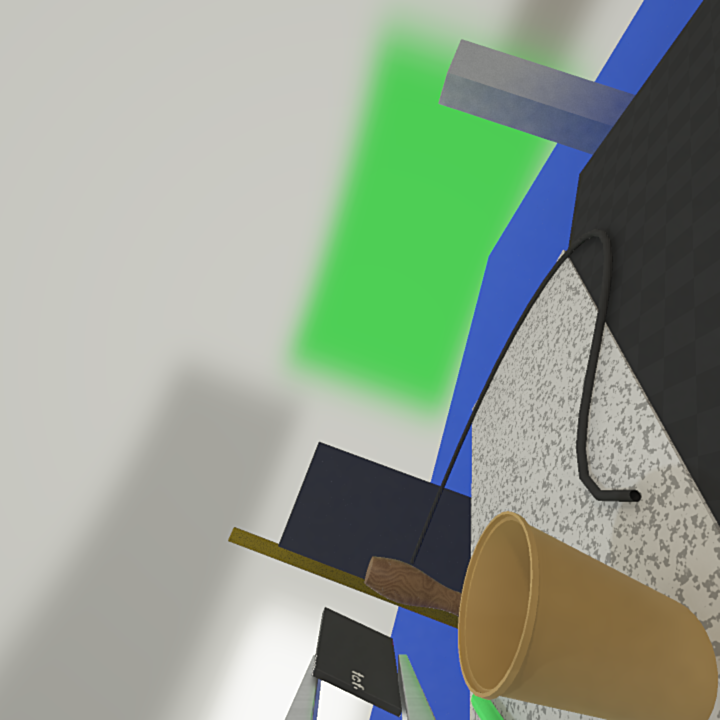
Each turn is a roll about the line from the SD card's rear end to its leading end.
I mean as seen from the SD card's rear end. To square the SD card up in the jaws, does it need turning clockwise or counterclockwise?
Counterclockwise
